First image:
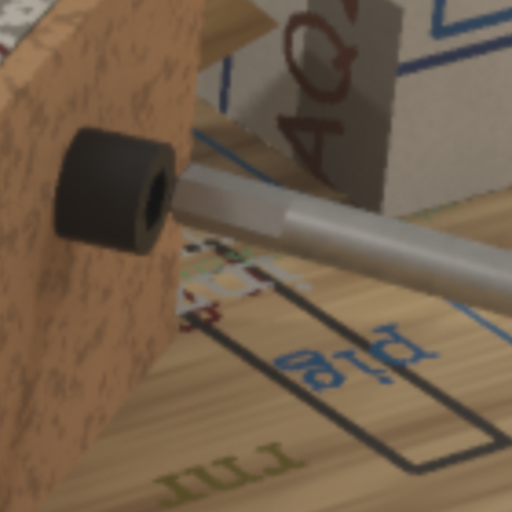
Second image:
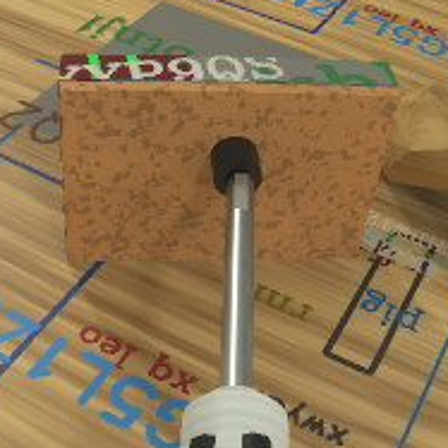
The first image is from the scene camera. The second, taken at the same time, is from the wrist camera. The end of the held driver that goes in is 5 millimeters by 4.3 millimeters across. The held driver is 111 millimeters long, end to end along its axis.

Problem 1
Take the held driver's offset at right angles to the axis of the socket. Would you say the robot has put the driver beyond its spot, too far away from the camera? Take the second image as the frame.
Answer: No
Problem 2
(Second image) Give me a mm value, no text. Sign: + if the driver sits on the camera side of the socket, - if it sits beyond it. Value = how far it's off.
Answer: 1
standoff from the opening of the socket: 2 mm
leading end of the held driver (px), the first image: (180, 192)
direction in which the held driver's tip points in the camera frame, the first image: [-0.82, -0.31, 0.48]
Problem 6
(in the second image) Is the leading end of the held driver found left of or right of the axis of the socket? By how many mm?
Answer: 0 mm
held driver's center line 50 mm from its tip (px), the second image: (235, 410)
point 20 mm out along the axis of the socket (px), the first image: (397, 252)
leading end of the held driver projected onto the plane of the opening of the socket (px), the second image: (239, 174)
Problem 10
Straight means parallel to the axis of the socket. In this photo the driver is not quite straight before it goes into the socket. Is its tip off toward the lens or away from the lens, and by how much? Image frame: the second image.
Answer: Away from the lens, 2°
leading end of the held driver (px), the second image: (240, 181)
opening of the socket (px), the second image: (238, 179)
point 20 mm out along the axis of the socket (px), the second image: (251, 257)
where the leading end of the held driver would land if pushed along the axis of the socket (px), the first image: (157, 187)
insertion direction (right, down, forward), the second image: [-0.11, -0.66, 0.74]
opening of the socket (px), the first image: (155, 200)
